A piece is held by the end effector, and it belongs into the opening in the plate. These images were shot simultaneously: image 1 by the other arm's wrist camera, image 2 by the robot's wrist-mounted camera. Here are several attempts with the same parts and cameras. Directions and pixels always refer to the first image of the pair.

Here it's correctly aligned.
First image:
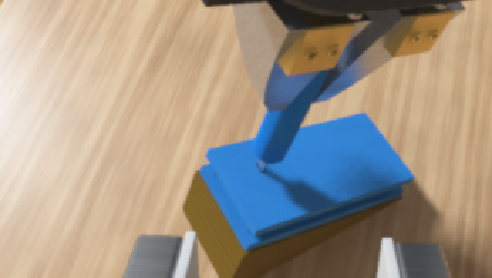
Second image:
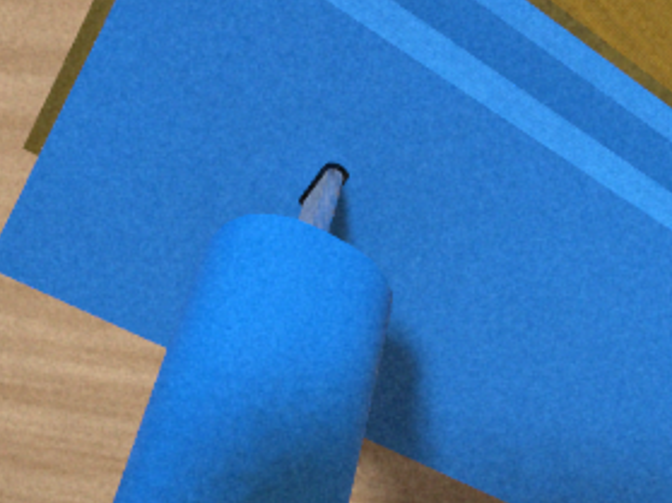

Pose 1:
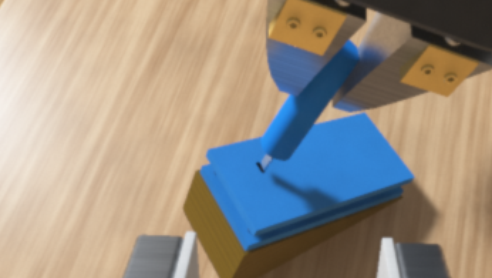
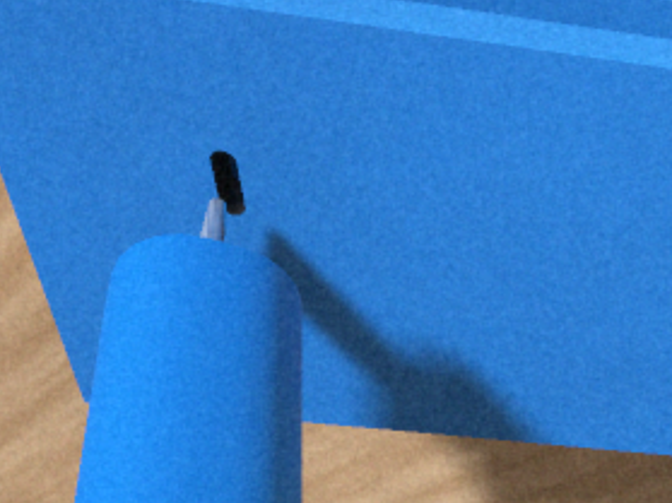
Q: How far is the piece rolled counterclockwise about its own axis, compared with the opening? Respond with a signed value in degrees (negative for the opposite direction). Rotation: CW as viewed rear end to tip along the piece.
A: -20

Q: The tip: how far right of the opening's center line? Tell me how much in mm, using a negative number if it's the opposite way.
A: 0.8

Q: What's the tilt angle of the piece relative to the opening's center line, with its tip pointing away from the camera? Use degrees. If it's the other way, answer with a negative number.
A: -9

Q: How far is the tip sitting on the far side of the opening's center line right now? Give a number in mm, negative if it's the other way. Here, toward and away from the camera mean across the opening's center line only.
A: -1.5

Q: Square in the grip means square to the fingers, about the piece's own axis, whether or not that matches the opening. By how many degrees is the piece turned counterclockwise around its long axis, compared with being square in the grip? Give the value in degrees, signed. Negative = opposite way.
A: 12

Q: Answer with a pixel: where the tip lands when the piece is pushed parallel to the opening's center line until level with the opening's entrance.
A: (261, 170)

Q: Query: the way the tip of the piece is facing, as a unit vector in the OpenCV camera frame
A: [-0.47, 0.66, 0.59]

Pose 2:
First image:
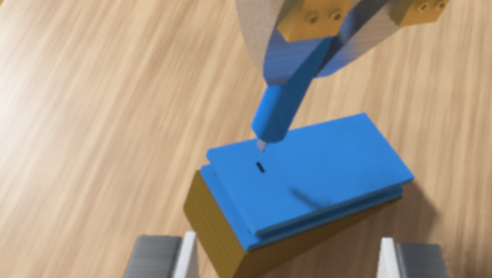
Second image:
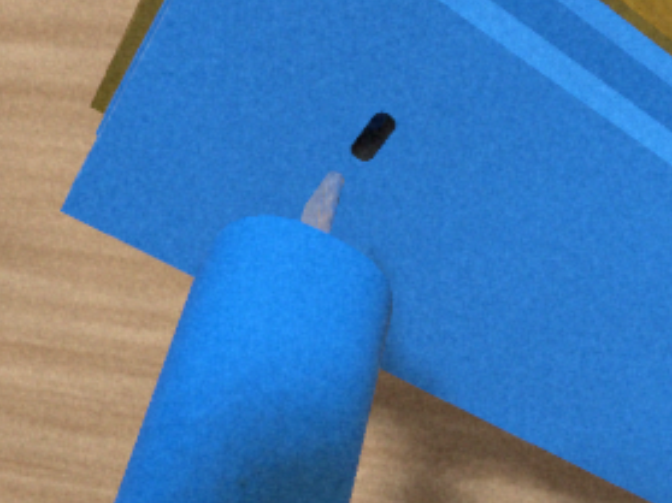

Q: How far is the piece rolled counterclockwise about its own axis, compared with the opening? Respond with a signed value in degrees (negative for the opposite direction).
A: 1

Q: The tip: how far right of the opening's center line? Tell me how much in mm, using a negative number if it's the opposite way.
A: -3.4

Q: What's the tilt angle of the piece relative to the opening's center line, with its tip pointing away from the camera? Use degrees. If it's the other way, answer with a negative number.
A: 0

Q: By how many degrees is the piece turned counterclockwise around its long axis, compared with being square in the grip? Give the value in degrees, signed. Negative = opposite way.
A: 1

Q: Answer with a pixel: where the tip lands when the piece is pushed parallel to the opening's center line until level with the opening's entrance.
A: (252, 165)

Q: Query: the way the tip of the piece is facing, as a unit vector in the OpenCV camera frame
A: [-0.32, 0.62, 0.71]

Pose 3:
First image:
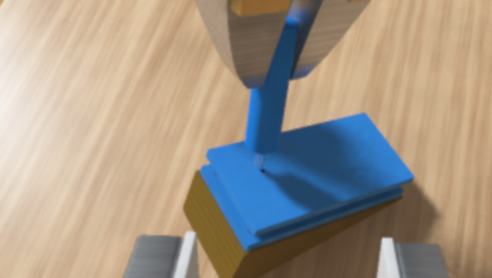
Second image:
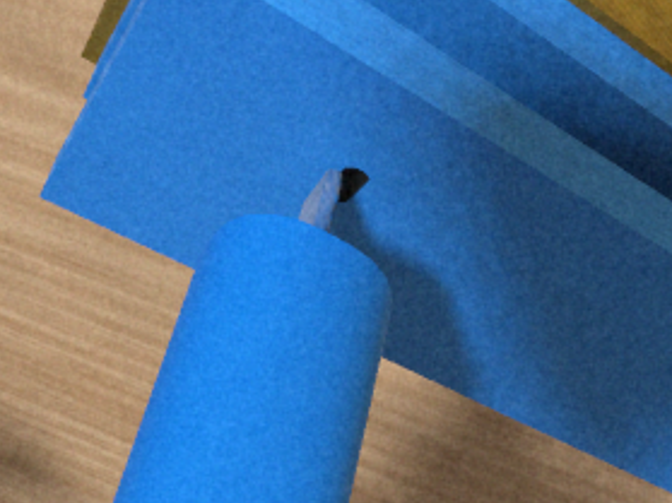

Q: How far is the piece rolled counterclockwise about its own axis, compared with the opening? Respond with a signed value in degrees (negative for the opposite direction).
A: 0

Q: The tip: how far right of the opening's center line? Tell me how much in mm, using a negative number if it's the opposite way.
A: -1.0

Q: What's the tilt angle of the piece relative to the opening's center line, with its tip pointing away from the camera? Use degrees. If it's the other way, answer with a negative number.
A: -10

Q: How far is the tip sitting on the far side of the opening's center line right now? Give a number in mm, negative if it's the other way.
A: -1.1

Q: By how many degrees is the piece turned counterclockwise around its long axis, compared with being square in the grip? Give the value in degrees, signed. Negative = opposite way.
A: 0

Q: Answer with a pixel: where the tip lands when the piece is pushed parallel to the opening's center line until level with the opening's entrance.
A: (257, 168)

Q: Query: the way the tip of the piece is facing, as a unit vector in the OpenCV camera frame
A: [-0.14, 0.80, 0.58]

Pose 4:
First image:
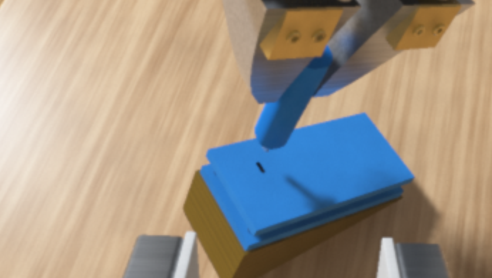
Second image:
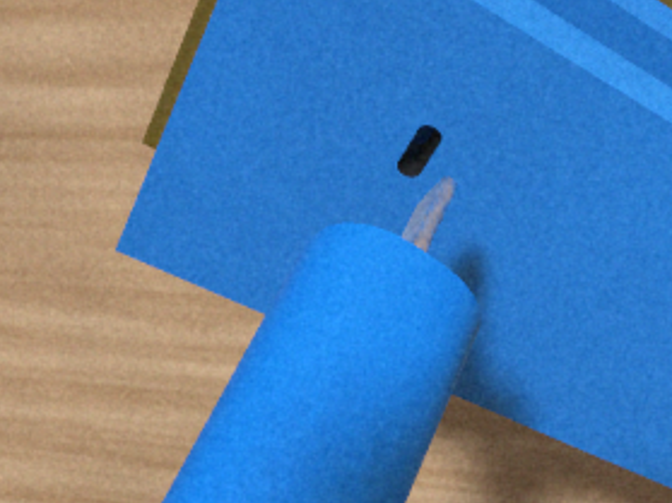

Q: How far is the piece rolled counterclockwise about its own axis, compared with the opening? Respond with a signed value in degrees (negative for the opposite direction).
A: -5

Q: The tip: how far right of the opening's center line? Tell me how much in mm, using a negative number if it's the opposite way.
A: -2.1

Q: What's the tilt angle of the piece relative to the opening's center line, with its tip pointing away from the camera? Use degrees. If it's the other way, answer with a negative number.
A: 12

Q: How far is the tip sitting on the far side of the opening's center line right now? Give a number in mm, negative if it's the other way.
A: 3.2

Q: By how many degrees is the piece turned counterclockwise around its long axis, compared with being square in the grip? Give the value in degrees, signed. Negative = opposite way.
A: 1

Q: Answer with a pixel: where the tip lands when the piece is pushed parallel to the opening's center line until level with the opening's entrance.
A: (258, 160)

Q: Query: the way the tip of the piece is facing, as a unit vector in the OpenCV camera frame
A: [-0.28, 0.46, 0.84]
